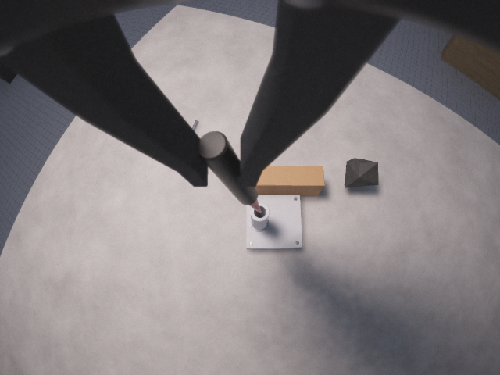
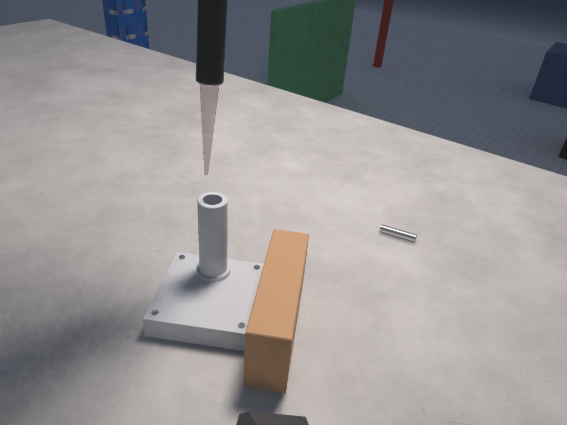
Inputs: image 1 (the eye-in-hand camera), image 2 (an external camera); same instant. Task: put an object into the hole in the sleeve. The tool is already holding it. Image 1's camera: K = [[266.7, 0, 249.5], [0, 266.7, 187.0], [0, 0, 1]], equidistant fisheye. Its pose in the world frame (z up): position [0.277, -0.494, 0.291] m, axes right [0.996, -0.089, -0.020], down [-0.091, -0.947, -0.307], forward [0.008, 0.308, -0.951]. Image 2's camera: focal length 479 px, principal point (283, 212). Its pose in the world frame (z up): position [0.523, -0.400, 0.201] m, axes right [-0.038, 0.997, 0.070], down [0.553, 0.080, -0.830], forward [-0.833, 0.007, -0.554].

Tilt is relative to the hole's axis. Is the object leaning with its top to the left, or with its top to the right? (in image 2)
Top to the right

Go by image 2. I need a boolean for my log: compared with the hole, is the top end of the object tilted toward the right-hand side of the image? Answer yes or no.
yes

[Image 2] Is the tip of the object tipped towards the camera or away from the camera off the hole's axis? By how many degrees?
towards, 10°

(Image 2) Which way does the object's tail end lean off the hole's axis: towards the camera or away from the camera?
away

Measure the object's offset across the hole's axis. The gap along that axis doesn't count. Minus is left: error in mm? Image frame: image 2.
-3 mm

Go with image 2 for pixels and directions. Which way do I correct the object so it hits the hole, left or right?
right
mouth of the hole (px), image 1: (259, 211)
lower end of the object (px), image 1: (260, 211)
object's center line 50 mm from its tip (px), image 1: (248, 195)
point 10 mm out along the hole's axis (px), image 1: (260, 209)
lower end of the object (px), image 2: (206, 174)
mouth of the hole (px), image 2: (212, 199)
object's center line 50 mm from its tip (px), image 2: (209, 85)
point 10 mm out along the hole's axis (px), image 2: (212, 184)
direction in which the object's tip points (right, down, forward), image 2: [-0.10, 0.91, 0.40]
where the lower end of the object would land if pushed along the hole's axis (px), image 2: (206, 198)
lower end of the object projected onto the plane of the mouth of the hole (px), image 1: (259, 215)
